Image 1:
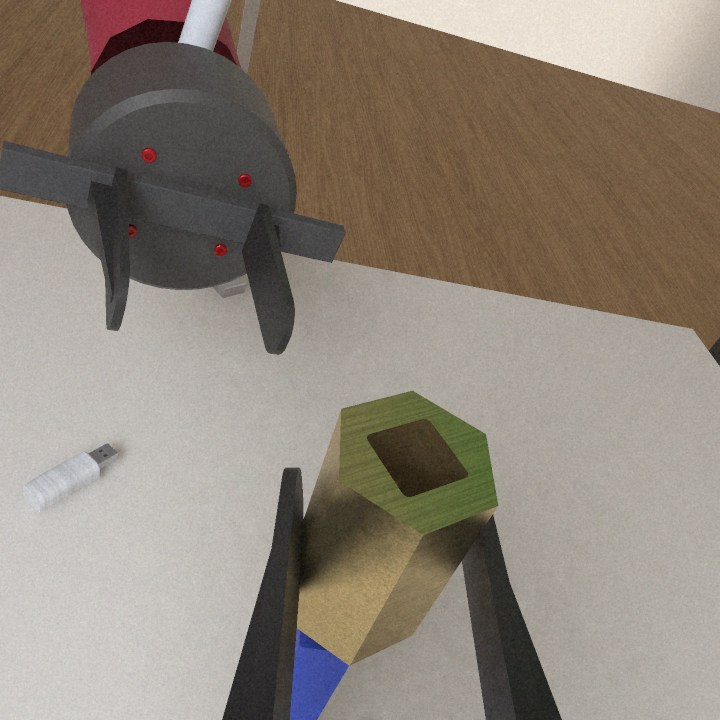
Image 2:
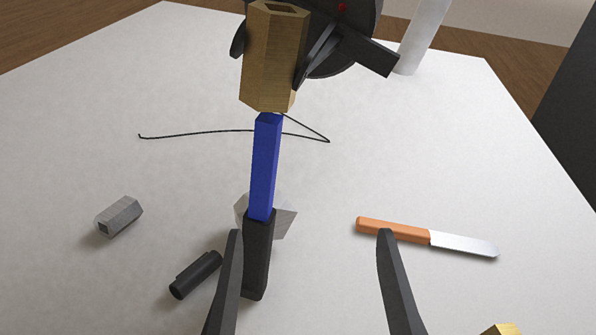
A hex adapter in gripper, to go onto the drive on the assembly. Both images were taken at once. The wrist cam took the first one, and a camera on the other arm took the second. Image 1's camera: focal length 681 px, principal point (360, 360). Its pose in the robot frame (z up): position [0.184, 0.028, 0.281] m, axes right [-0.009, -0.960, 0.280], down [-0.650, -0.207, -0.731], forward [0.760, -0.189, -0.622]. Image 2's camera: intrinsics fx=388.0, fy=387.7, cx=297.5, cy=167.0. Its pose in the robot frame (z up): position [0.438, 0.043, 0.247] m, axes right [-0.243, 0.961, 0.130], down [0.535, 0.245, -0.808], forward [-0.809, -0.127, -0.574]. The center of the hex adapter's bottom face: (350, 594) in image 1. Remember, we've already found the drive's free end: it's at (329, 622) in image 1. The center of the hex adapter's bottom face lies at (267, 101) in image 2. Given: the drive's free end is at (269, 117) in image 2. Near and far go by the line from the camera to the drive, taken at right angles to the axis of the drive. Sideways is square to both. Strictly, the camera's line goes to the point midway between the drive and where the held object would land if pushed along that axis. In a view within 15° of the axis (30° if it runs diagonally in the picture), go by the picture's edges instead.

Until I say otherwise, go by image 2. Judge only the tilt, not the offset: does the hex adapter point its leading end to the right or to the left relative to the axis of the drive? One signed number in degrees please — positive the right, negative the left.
-2.6
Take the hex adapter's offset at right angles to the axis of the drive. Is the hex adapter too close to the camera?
Yes.
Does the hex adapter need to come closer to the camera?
No.
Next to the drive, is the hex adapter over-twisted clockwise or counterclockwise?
counterclockwise
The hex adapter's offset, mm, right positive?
-2 mm
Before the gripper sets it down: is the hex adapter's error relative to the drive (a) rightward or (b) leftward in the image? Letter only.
b
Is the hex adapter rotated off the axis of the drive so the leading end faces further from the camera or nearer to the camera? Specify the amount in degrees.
nearer, 1.6°
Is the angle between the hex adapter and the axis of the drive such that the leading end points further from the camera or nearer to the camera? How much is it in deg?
nearer, 1.6°
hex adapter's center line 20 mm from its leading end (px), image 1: (375, 542)
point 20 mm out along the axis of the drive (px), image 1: (355, 572)
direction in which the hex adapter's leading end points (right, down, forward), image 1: [-0.25, 0.71, 0.66]
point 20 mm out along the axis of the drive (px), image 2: (273, 83)
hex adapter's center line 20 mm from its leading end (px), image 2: (272, 64)
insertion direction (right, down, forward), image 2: [-0.13, 0.81, 0.57]
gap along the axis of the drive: 10 mm
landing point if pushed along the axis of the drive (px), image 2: (265, 118)
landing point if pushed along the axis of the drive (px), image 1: (337, 617)
